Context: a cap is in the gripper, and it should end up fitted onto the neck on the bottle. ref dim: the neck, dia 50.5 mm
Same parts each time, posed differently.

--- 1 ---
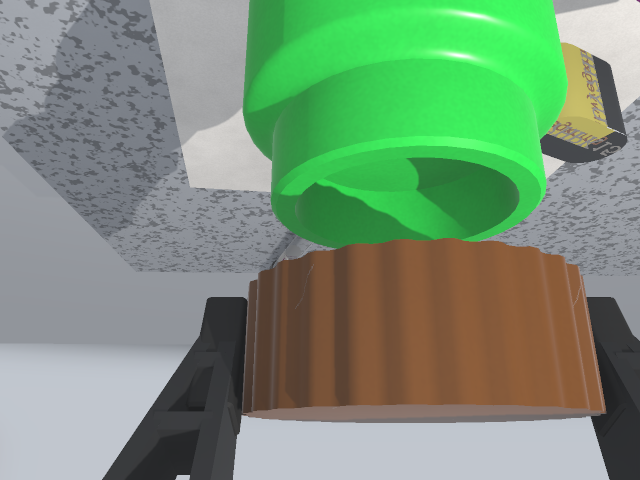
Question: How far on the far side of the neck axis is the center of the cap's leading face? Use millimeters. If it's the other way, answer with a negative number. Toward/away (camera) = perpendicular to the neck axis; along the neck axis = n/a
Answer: 0.1
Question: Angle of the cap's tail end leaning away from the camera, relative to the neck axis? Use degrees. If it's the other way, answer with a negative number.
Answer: 0
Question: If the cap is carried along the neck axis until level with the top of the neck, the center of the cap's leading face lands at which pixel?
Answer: [403, 211]

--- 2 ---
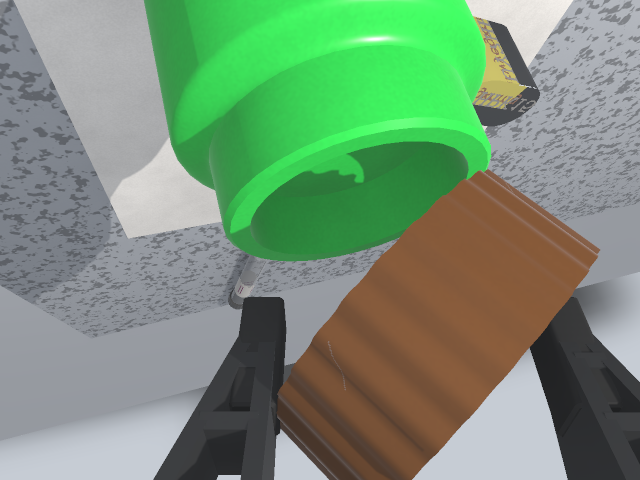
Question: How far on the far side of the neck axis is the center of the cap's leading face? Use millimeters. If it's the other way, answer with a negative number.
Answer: 2.9
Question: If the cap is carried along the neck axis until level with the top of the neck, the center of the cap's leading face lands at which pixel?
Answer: [358, 213]

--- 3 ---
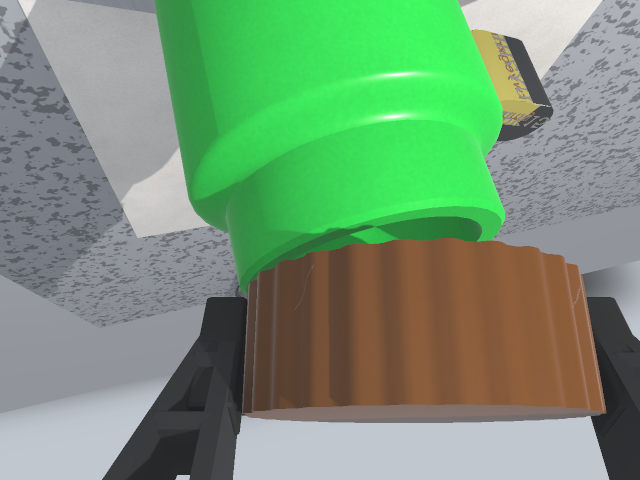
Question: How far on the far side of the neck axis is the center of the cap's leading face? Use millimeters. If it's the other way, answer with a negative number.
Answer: -2.2
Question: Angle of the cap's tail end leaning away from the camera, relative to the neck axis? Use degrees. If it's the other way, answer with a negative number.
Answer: -4
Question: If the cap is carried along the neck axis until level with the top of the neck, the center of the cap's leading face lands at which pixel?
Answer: [395, 254]

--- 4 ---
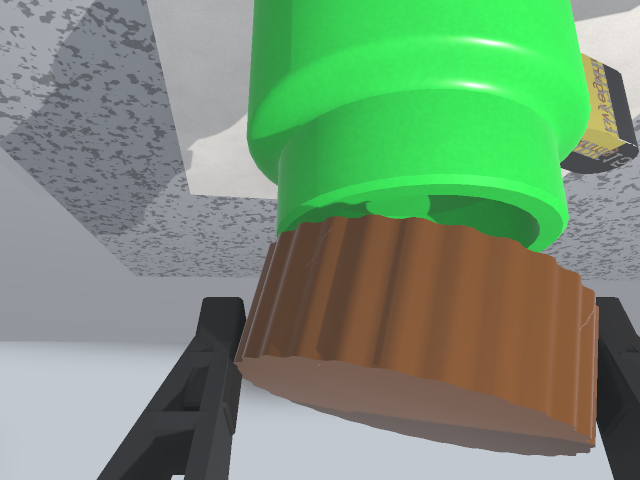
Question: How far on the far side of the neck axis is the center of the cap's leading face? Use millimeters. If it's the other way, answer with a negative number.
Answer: 3.0
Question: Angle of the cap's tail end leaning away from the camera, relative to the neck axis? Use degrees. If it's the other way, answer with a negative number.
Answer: -7
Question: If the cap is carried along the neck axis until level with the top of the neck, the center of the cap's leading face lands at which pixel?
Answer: [417, 249]

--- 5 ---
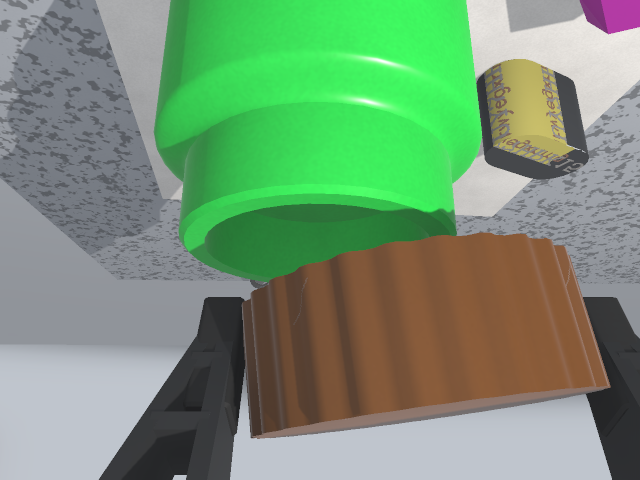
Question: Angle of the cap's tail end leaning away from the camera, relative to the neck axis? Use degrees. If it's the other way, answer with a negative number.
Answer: 0
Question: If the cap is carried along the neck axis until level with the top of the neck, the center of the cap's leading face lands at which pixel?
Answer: [398, 249]

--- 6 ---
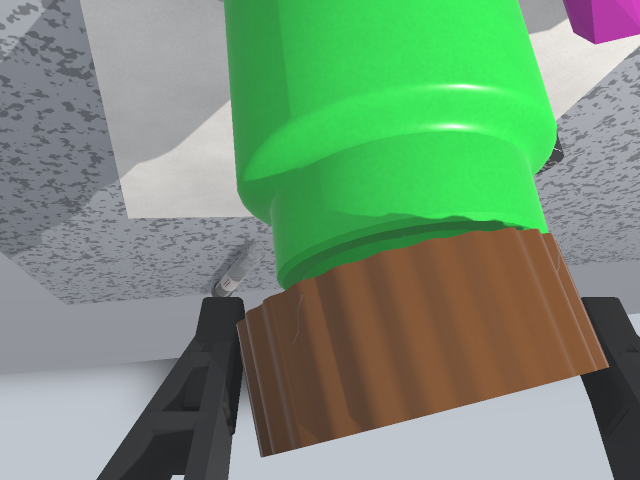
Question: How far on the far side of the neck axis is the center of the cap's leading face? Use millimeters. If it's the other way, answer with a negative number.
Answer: -5.0
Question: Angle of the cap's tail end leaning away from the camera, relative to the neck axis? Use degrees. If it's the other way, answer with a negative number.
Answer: 2
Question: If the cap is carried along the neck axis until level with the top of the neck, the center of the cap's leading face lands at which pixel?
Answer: [389, 267]

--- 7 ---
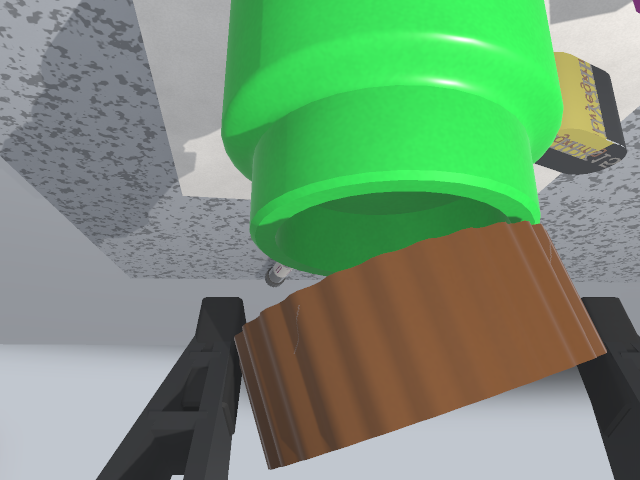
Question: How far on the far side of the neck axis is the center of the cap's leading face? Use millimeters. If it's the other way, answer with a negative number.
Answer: 3.1
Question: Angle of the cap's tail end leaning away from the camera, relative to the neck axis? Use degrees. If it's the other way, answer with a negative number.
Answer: 3
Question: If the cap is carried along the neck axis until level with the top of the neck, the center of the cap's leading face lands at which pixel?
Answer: [386, 247]
